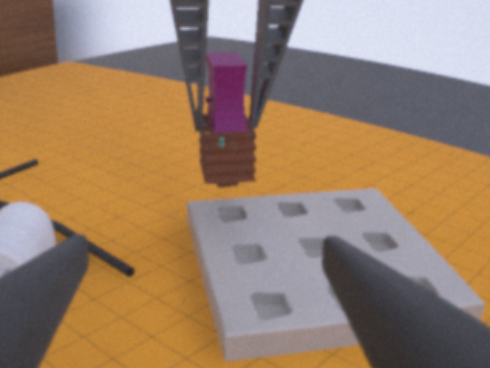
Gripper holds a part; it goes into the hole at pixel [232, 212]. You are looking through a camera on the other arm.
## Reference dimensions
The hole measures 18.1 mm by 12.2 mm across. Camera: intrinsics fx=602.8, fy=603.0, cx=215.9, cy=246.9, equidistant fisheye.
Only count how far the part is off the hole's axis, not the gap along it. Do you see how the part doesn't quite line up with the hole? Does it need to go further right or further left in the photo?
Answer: It needs to go further right.
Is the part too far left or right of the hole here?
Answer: left
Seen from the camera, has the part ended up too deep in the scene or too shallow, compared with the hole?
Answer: Too deep
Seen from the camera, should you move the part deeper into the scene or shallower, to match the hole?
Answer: Shallower
